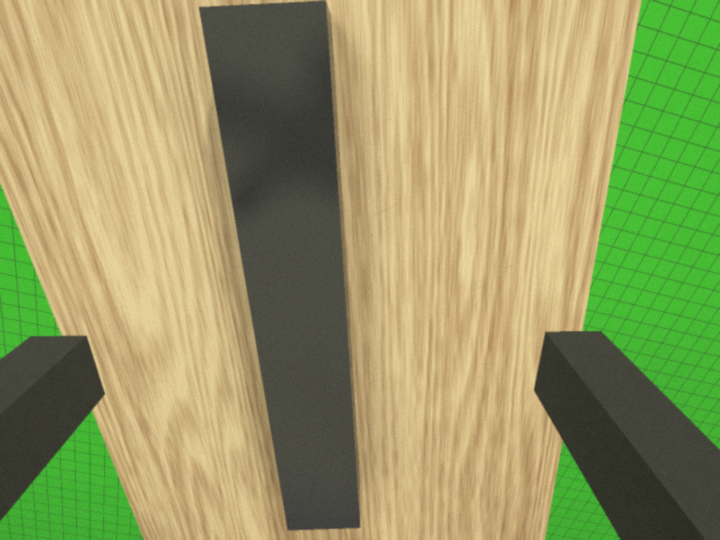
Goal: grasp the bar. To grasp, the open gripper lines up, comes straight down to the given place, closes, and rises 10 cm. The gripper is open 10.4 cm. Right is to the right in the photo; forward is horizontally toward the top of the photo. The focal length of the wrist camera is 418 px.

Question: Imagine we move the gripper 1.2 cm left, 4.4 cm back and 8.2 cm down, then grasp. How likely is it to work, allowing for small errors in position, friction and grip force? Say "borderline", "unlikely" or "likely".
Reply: likely

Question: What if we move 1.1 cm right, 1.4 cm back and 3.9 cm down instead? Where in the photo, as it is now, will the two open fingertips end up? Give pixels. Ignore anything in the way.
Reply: [208, 328] and [517, 325]

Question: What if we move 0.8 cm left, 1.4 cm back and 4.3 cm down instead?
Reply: [158, 321] and [459, 318]

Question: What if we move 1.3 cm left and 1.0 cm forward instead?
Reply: [33, 327] and [489, 323]

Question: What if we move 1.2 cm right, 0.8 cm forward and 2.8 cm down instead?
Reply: [188, 281] and [544, 277]

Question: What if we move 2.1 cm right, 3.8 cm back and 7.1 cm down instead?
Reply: [263, 336] and [506, 333]
